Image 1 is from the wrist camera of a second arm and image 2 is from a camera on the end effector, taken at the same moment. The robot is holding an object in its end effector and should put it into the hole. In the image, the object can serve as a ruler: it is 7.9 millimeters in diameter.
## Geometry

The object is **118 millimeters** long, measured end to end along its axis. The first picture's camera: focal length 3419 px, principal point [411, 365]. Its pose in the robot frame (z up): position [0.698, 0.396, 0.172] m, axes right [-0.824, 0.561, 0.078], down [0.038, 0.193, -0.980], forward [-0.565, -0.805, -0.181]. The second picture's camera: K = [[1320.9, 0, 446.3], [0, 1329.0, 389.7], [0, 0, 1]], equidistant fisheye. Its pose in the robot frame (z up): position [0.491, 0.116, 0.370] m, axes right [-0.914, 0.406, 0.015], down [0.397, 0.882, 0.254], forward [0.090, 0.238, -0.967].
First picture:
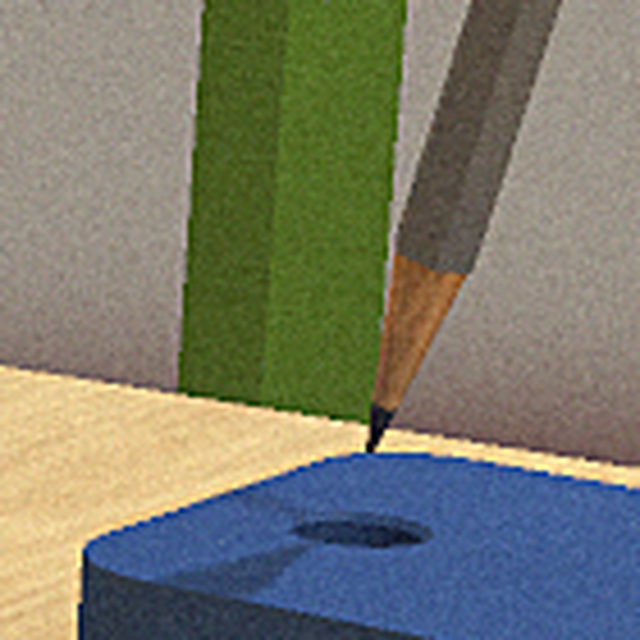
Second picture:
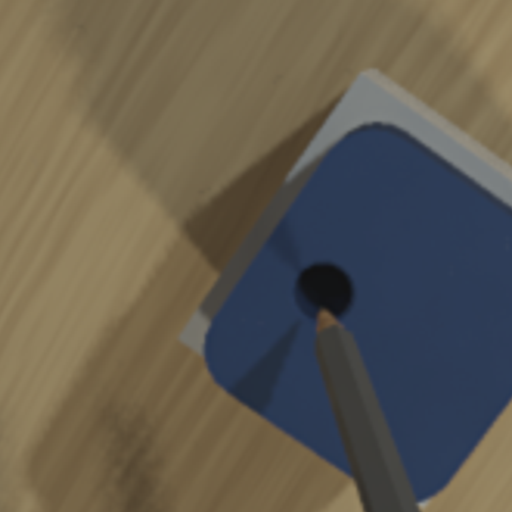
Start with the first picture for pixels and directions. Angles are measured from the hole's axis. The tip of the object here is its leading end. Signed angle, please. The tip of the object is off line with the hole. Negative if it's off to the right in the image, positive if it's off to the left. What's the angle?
13°
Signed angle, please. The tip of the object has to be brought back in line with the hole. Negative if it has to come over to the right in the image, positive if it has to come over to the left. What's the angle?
-13°
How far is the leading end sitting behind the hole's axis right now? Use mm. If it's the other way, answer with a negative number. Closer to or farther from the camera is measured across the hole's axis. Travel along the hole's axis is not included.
-1.5
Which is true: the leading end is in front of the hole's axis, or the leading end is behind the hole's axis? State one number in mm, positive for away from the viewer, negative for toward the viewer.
-1.5
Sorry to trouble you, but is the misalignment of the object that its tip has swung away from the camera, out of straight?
Yes
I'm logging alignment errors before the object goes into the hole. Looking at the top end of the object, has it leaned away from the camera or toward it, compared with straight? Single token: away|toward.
toward
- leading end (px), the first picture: [369, 451]
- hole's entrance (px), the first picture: [356, 528]
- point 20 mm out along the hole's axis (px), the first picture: [373, 306]
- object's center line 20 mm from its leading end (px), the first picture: [437, 242]
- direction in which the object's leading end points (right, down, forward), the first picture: [-0.30, 0.91, 0.30]
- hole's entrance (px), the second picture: [322, 293]
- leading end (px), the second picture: [321, 307]
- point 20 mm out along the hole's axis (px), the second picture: [314, 312]
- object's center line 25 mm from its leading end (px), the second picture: [337, 355]
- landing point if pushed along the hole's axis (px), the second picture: [324, 300]
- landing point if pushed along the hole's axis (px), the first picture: [363, 533]
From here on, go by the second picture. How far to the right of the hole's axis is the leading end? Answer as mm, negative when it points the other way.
+0.3
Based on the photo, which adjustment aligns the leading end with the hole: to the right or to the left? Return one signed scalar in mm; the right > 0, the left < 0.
-0.3
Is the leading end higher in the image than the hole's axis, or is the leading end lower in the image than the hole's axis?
lower
